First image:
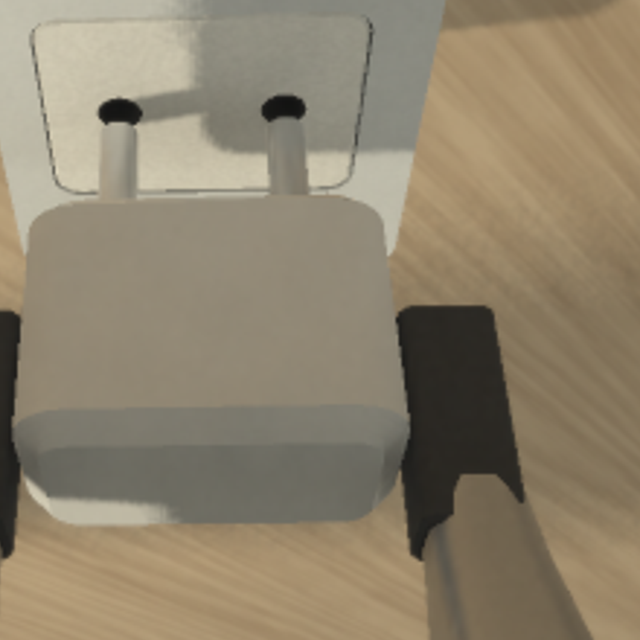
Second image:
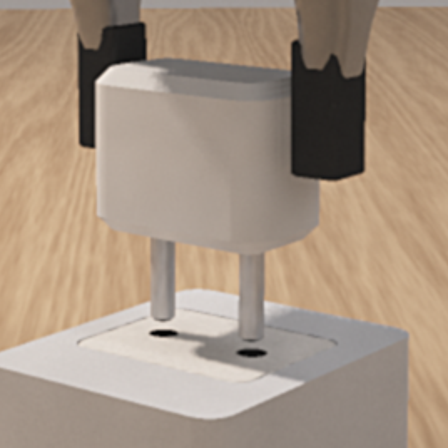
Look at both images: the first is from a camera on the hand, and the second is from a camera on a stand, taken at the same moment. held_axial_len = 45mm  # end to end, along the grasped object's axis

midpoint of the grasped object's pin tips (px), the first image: (201, 129)
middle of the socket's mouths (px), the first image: (201, 111)
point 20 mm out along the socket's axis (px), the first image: (203, 250)
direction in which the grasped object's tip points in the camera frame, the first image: [0.01, -0.82, 0.57]
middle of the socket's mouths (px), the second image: (206, 342)
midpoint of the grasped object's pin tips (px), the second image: (206, 328)
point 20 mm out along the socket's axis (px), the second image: (206, 229)
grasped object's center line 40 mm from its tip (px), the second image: (207, 98)
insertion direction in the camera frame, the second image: [0.01, 0.99, 0.13]
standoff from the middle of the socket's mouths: 3 mm
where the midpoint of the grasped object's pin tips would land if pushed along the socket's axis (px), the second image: (206, 343)
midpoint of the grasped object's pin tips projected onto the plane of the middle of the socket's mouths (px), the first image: (201, 112)
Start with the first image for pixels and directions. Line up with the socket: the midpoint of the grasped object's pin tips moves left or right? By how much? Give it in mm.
0 mm
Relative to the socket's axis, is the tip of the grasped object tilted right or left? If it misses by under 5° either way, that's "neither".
neither
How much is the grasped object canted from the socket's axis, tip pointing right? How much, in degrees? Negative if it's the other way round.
0
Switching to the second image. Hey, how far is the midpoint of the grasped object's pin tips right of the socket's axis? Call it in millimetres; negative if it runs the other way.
0
